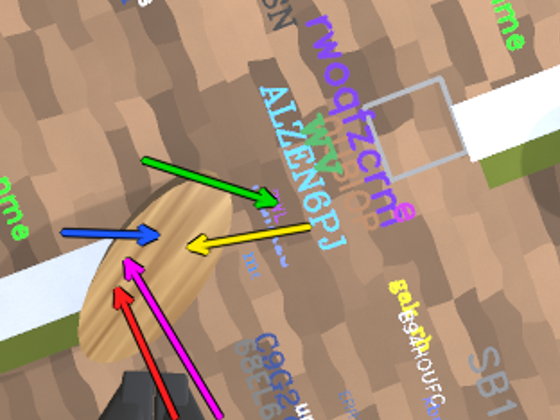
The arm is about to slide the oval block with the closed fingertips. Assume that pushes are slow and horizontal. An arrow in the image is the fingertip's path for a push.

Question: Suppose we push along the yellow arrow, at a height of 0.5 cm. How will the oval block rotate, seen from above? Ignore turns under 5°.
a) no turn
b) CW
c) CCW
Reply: c
